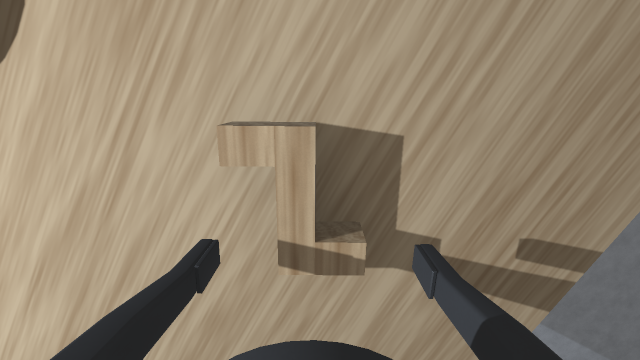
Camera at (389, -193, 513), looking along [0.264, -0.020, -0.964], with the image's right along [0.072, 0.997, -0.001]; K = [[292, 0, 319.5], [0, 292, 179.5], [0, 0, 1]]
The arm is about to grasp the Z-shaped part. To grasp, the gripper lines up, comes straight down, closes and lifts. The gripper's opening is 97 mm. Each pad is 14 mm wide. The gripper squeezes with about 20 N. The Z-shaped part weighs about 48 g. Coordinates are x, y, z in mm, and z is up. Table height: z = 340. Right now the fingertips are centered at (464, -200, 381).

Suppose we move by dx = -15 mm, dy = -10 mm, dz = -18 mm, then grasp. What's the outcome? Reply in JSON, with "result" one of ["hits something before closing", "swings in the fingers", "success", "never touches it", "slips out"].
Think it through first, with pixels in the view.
Open fingertips: (208, 212) and (385, 216)
Their height above the table: 23 mm
Way in: clear.
The fingers overlap it by 5 mm from their tips.
Width at the pads: 20 mm
Once gripped, the pads press on it head-on.
Weight: about 48 g
Center of mass: (297, 197), 6 mm horizontally from the middle of where it's gripped
The pads can hold that.
Answer: {"result": "success"}

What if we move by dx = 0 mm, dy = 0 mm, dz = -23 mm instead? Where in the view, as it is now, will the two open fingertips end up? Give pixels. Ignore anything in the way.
(233, 231) and (400, 235)

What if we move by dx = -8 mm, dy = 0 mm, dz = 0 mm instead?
(217, 236) and (413, 241)
